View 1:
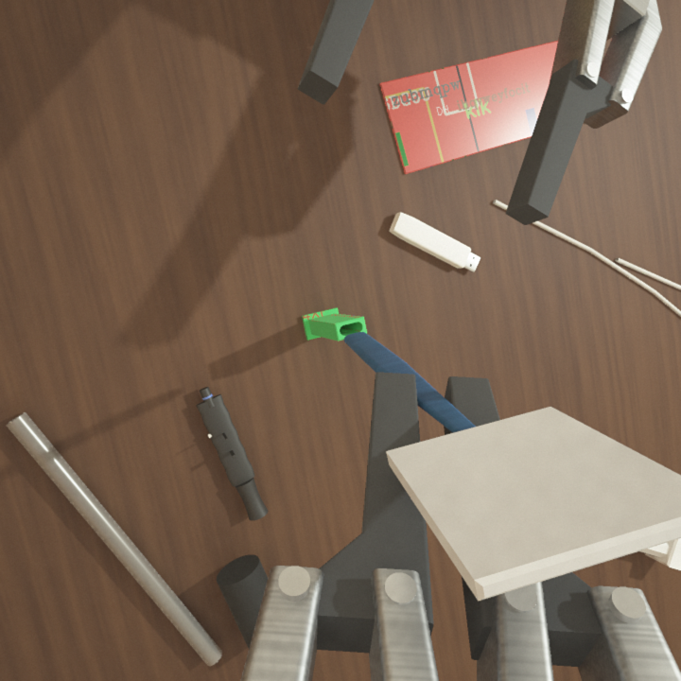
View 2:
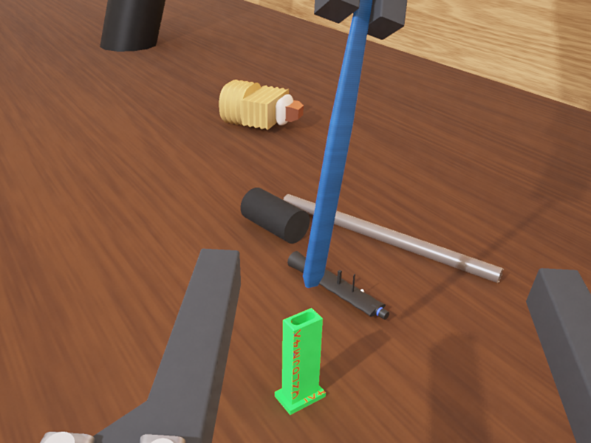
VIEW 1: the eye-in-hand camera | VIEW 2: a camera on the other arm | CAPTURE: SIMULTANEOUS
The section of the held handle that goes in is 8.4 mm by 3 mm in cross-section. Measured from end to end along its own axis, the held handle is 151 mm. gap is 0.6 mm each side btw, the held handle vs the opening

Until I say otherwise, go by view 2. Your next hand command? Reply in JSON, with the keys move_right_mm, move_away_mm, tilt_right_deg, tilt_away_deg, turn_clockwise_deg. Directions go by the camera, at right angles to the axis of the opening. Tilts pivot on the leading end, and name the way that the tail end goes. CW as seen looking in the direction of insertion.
{"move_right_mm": -2.5, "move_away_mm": -3.1, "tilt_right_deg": -7, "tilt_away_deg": -8, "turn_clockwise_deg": 2}
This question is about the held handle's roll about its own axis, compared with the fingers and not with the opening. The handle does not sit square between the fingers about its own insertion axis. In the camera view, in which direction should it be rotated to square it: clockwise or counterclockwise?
Clockwise
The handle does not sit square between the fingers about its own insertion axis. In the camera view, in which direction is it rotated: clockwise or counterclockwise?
Counterclockwise
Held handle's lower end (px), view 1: [353, 335]
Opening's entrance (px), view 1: [351, 328]
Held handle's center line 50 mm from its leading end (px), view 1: [386, 363]
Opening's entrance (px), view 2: [302, 318]
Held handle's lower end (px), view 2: [311, 285]
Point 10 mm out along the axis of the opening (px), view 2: [303, 295]
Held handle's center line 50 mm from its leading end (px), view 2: [337, 143]
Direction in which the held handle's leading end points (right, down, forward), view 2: [-0.15, 0.91, 0.38]
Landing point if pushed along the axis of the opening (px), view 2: [310, 312]
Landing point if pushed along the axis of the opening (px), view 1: [342, 333]
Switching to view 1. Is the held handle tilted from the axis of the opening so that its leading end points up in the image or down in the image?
Up
